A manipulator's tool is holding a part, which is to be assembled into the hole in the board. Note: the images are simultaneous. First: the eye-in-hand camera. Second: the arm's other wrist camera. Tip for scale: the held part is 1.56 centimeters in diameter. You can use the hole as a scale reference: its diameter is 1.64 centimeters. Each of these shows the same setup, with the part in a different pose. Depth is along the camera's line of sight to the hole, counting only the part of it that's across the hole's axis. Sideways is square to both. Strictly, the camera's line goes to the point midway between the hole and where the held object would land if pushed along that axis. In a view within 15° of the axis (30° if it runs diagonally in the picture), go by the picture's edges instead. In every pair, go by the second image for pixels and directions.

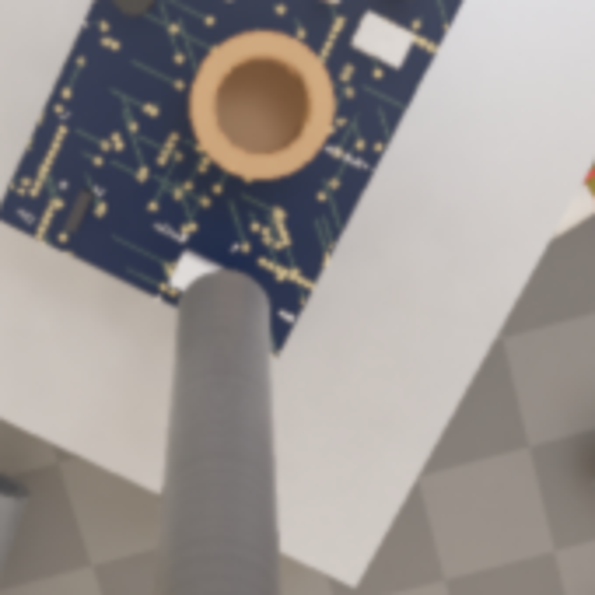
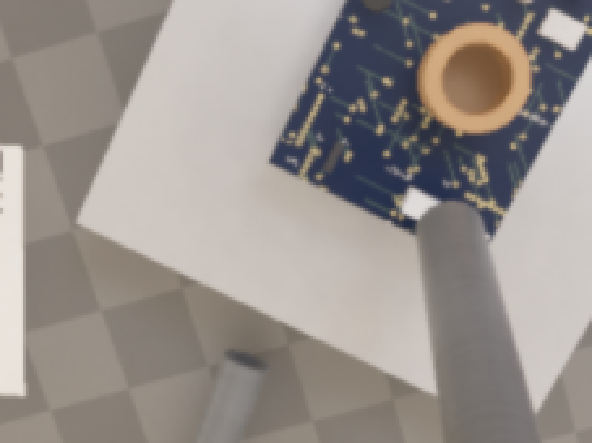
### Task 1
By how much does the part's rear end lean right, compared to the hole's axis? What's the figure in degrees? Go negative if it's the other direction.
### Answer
-1

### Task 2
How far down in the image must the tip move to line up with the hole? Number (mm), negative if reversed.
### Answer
-34.1

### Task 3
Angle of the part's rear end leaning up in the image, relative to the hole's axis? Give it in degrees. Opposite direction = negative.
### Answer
-20
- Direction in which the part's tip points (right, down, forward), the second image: [0.02, -0.53, 0.85]

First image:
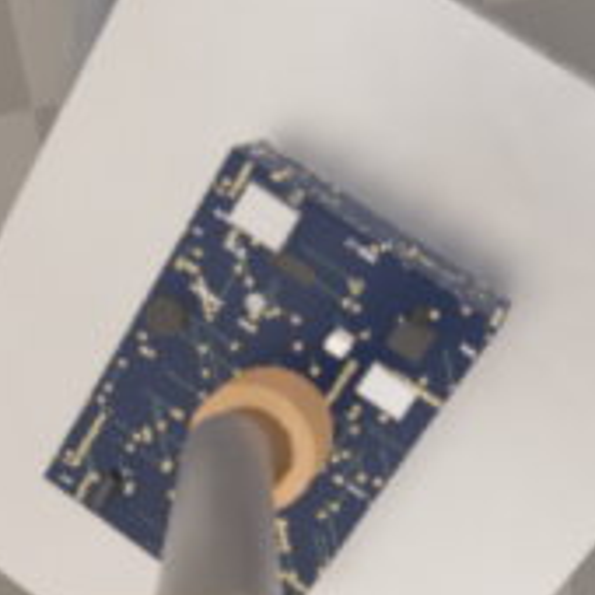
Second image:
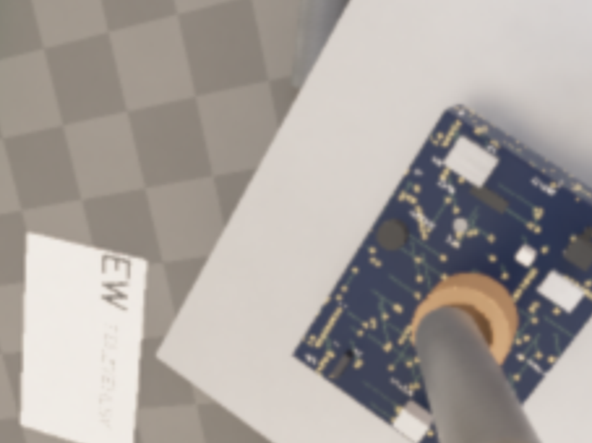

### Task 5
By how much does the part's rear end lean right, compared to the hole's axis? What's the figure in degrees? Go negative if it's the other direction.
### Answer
17

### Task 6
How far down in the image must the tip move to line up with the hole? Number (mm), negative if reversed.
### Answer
1.9

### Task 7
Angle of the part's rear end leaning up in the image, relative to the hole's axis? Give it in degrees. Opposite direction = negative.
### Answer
4
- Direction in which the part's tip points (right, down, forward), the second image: [0.03, -0.20, 0.98]

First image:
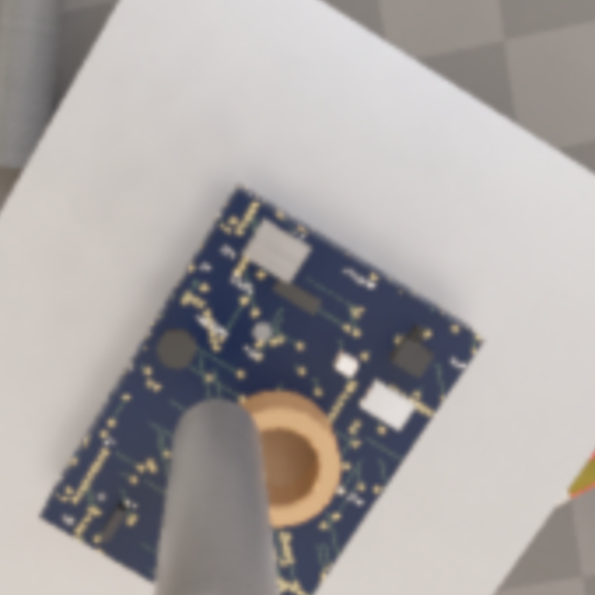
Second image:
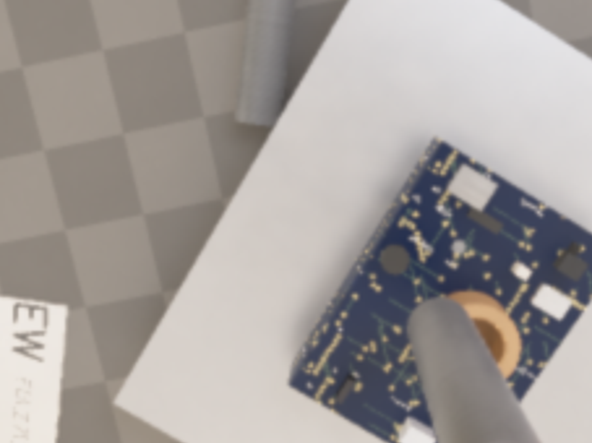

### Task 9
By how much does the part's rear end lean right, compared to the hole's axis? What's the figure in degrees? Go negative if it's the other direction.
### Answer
1

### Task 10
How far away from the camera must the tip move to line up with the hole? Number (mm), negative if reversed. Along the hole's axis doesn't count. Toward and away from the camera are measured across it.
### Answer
15.6

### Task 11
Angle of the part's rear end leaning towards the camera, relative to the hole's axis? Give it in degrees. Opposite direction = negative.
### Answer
-1
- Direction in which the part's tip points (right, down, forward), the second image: [0.01, -0.23, 0.97]

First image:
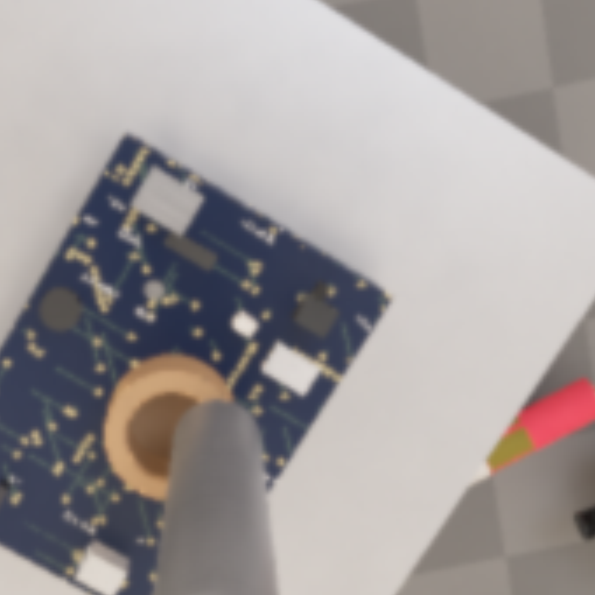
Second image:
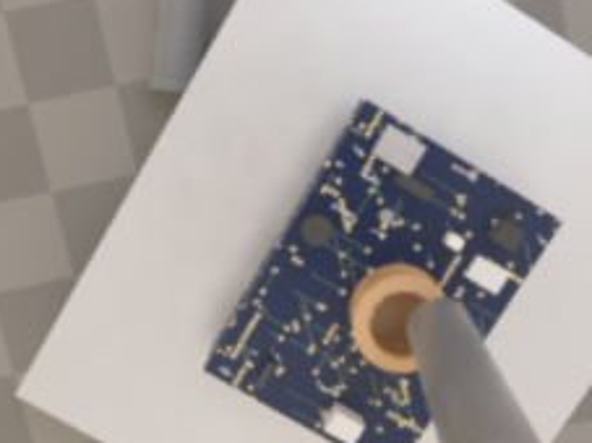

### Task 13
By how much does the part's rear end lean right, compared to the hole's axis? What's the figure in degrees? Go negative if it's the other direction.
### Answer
-2

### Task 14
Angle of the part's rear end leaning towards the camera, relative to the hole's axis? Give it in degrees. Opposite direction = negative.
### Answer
0
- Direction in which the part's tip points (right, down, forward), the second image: [0.01, -0.23, 0.97]

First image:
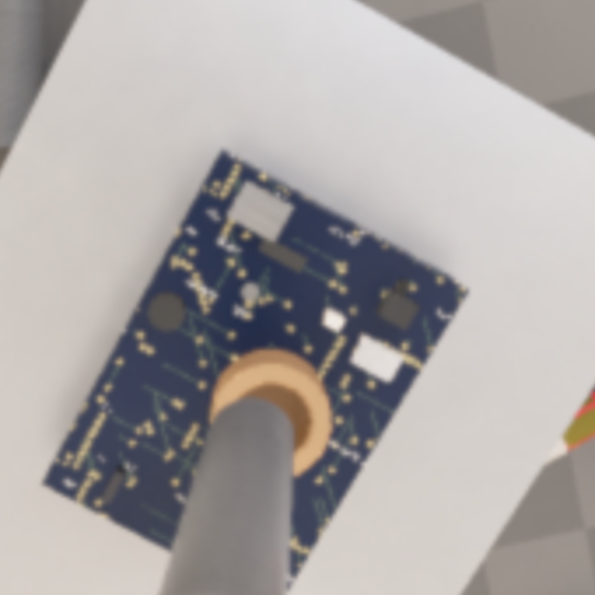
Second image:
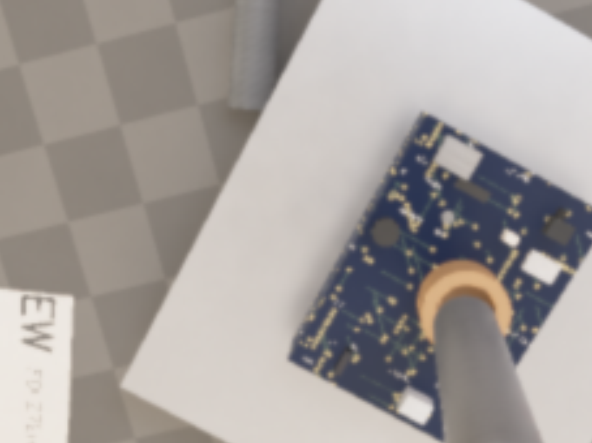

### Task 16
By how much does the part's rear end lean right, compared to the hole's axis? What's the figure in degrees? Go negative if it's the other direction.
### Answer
-3

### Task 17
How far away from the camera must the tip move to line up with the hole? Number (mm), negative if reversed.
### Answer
6.1
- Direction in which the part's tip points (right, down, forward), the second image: [0.09, -0.23, 0.97]

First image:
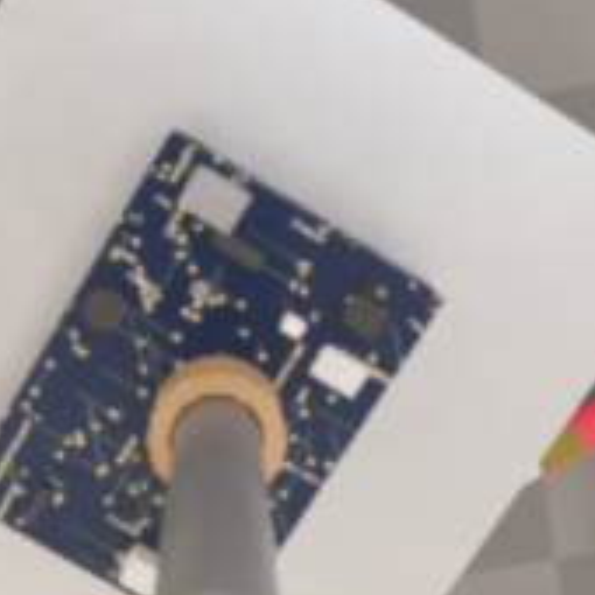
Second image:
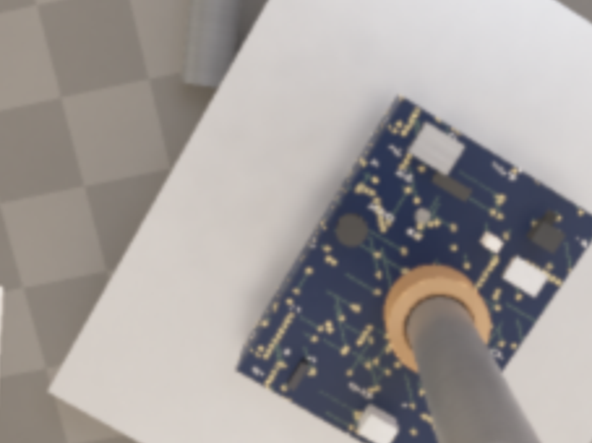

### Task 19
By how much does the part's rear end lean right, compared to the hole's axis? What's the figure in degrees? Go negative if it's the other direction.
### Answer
0

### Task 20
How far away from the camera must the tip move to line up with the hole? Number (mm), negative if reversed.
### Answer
0.0

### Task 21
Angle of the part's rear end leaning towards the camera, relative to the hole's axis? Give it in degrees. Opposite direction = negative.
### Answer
0
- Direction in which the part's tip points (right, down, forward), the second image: [0.01, -0.23, 0.97]
